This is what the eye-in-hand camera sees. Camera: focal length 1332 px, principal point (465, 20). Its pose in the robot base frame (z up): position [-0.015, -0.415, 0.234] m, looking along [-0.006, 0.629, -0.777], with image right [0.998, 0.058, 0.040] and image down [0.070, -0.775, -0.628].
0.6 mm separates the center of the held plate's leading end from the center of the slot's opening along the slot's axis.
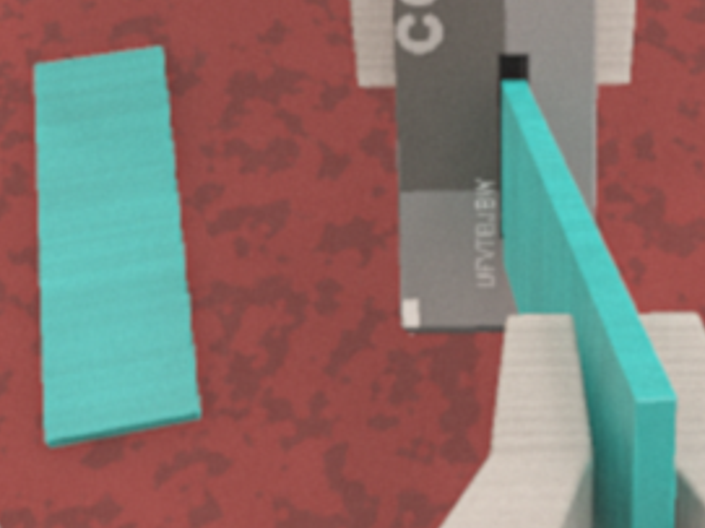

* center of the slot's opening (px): (514, 147)
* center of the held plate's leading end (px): (513, 171)
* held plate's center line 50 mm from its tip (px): (576, 341)
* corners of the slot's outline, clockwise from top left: (498, 53), (529, 52), (529, 238), (499, 238)
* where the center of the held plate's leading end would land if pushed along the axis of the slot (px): (513, 170)
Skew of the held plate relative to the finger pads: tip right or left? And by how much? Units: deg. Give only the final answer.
left, 6°
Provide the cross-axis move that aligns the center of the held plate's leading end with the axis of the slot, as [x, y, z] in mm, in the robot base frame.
[-0.2, 2.0, 2.7]
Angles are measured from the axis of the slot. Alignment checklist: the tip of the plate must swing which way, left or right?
right
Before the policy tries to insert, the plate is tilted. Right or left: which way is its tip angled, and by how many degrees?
Left, 6 degrees
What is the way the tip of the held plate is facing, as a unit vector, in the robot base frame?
[-0.12, 0.79, -0.60]
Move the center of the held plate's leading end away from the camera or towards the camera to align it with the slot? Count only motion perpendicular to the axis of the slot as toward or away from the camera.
towards
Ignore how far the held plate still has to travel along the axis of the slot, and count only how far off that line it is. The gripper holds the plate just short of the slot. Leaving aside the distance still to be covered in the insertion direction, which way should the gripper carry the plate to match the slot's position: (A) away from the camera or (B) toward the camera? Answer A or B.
B
